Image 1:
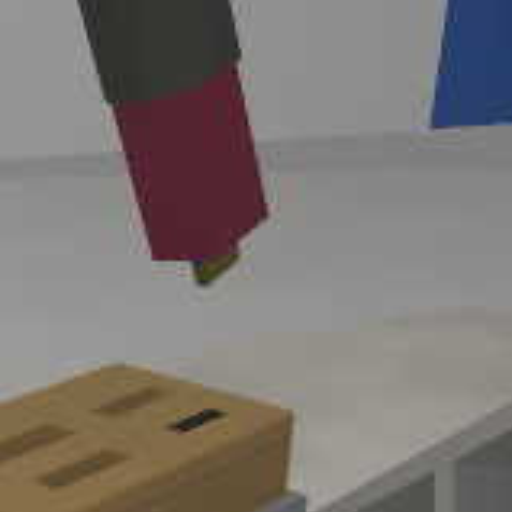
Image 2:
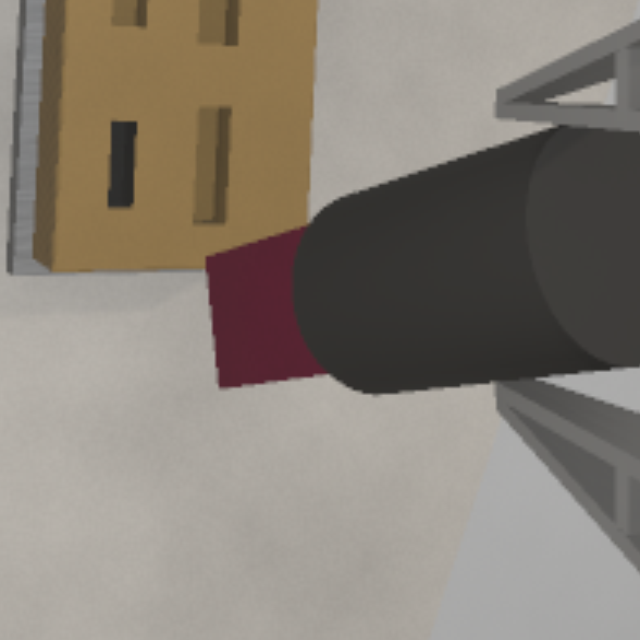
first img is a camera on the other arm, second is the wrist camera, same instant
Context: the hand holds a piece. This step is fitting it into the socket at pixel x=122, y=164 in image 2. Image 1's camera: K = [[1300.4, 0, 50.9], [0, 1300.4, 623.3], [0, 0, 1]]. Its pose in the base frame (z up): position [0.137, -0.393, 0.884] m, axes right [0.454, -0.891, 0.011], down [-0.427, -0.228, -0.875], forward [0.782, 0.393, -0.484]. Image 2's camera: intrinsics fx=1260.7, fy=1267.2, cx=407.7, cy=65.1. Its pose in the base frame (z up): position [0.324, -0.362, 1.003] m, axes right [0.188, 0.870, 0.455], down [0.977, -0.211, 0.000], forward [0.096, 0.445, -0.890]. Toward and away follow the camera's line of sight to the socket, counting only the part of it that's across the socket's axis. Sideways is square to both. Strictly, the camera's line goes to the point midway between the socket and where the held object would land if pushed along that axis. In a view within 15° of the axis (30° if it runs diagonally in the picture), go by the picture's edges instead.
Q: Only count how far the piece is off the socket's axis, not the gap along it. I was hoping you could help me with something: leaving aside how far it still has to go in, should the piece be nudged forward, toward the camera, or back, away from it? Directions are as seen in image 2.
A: forward

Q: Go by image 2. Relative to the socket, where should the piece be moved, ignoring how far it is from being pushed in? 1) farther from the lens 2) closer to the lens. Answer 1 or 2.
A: 2

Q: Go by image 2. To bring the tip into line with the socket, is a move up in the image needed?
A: Yes

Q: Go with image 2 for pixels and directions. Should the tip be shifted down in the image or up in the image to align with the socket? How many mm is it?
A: Up, 15.4 mm

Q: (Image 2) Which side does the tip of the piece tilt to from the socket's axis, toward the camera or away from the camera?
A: Toward

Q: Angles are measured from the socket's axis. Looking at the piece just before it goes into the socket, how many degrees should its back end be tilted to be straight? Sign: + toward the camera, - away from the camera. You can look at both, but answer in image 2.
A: +3°

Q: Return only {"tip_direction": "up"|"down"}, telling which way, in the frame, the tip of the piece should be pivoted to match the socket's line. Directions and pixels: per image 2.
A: {"tip_direction": "up"}

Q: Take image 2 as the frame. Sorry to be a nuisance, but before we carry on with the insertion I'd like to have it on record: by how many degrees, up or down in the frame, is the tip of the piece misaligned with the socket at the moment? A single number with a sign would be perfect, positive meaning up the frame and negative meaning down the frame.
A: -18°

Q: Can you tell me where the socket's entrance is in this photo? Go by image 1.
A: (197, 420)

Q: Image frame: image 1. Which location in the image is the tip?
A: (219, 272)

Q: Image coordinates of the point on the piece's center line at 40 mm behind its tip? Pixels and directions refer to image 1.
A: (168, 58)

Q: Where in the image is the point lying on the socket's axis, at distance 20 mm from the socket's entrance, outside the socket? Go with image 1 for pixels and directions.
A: (204, 311)

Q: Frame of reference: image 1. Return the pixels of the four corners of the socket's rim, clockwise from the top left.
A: (164, 427), (210, 408), (228, 413), (183, 433)

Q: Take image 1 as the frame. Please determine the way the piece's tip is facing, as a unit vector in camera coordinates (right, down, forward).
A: [0.29, 0.79, 0.54]

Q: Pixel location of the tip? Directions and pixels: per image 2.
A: (233, 322)

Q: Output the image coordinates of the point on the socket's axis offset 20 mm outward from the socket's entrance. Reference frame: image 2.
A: (157, 174)

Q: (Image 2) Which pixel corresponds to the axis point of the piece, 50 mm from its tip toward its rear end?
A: (436, 277)

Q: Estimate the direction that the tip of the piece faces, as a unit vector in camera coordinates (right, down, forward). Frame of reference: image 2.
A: [-0.59, 0.26, 0.76]

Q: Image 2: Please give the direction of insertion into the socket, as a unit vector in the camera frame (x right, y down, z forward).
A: [-0.46, 0.00, 0.89]

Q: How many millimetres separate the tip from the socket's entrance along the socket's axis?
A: 20.8 mm

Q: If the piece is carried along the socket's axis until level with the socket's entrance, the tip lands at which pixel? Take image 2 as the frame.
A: (191, 299)

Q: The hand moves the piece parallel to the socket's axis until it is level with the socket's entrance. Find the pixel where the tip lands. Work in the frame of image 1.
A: (211, 377)

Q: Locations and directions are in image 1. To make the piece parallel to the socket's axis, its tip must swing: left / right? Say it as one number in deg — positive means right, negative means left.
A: -17

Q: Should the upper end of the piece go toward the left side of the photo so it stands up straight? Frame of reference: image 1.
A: No
